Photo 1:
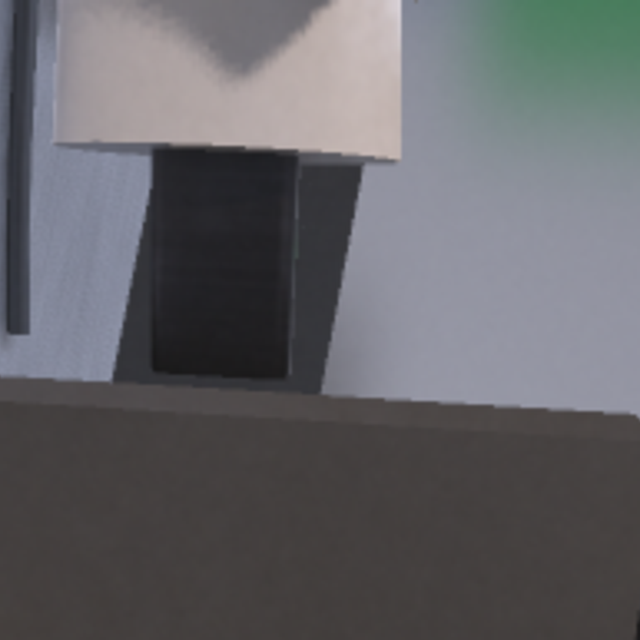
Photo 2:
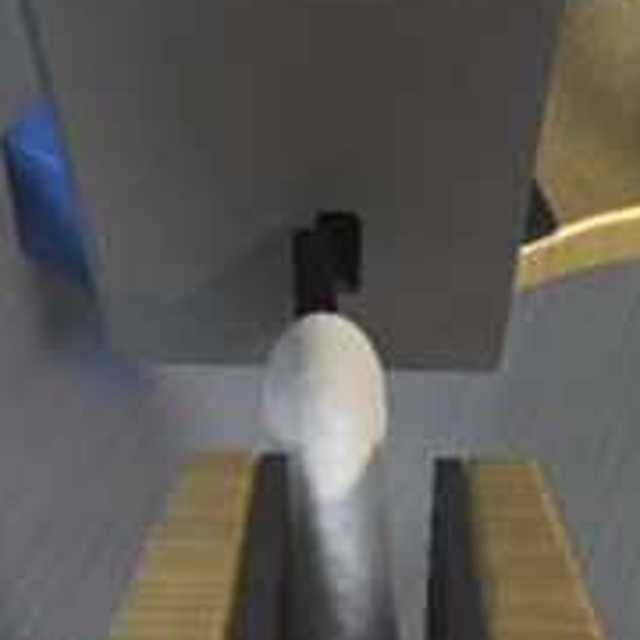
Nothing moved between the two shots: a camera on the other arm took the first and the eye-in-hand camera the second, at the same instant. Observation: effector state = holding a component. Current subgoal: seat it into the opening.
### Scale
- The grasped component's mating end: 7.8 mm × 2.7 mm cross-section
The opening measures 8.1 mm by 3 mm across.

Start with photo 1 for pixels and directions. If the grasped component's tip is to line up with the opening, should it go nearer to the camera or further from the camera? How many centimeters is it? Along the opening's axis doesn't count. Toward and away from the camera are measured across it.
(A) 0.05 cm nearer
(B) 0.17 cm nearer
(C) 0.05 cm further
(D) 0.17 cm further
B
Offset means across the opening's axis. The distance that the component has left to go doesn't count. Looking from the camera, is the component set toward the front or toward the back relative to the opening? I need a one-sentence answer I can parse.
It is set toward the back.
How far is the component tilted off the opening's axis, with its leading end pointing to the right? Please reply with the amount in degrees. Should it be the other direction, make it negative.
1
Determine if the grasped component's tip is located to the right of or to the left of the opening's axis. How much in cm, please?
0.03 cm right
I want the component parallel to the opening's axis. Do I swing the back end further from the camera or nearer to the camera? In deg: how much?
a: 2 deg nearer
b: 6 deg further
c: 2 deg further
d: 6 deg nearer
b
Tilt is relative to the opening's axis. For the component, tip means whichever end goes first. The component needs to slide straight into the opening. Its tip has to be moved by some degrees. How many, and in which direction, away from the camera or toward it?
6 degrees, toward the camera.
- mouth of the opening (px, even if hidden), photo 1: (215, 393)
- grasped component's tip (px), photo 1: (221, 375)
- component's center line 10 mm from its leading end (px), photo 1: (225, 175)
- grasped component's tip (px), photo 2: (312, 266)
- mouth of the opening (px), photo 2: (337, 255)
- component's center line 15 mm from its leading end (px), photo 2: (328, 459)
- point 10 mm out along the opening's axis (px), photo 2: (334, 380)
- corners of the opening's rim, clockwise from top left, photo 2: (314, 211), (360, 213), (359, 295), (316, 294)
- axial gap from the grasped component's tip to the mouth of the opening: 0.10 cm
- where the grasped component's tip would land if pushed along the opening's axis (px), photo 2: (312, 255)
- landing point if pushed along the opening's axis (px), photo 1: (220, 393)
